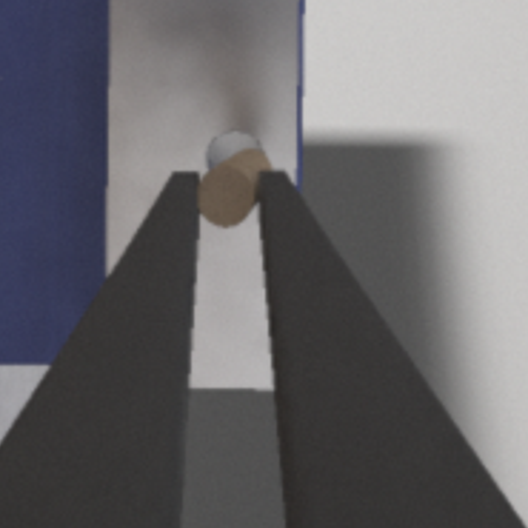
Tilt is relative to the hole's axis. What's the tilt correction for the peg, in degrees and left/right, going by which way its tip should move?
7.3° left
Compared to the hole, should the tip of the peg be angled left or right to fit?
Left.
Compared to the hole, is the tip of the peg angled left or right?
Right.
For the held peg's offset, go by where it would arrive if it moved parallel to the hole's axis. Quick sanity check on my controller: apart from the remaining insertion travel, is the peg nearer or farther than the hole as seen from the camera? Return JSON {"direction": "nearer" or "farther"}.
{"direction": "nearer"}
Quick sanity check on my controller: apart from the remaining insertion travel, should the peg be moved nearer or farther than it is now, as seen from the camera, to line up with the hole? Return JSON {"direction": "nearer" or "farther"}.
{"direction": "farther"}
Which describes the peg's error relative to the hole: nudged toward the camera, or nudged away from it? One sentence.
It's nudged toward the camera.
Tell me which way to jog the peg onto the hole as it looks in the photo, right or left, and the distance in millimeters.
Left, 2.8 millimeters
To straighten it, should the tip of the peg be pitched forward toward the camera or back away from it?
The tip should be pitched forward toward the camera.
